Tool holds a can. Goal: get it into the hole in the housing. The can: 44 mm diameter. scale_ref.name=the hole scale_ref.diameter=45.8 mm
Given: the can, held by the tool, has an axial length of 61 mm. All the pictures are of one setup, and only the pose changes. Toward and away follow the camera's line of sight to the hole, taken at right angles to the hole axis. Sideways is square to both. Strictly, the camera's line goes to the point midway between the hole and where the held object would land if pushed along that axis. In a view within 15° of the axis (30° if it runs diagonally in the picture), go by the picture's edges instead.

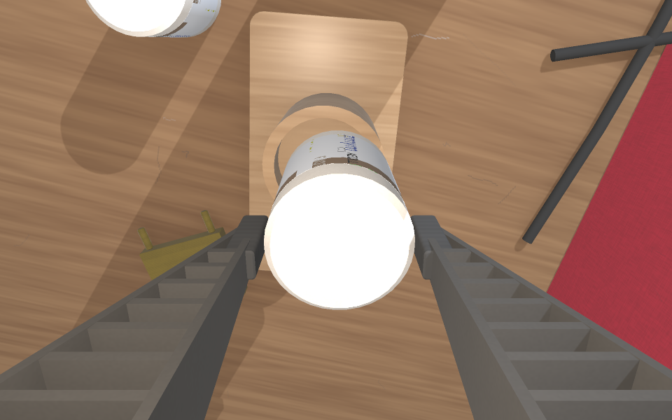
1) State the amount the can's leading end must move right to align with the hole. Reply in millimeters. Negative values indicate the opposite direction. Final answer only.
-6.2
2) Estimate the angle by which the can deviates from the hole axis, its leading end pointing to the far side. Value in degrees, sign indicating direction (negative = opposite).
-1
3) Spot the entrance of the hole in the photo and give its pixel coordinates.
[324, 168]

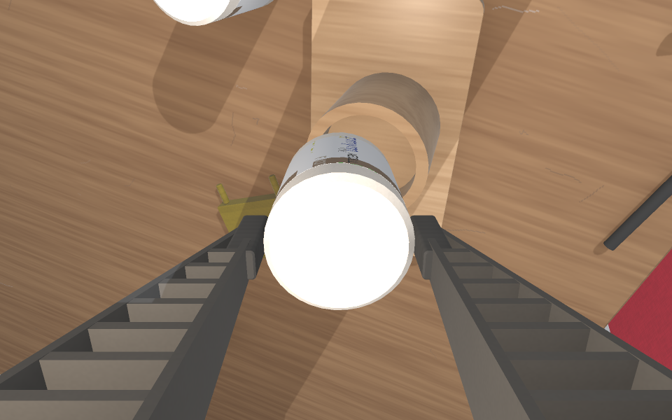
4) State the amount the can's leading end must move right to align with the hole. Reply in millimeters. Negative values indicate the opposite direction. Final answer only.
5.0
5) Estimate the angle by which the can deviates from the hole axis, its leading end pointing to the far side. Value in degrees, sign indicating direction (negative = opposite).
17
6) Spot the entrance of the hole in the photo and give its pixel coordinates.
[364, 164]

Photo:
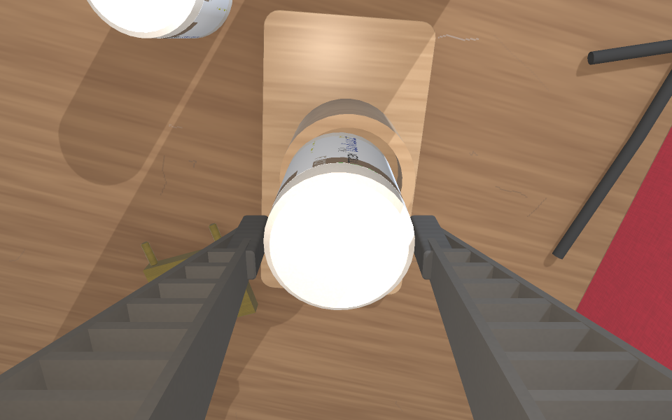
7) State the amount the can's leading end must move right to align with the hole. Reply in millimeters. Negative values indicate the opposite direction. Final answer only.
3.4
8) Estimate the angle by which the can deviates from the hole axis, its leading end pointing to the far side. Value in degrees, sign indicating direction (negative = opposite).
0
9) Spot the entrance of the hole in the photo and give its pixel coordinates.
[347, 182]
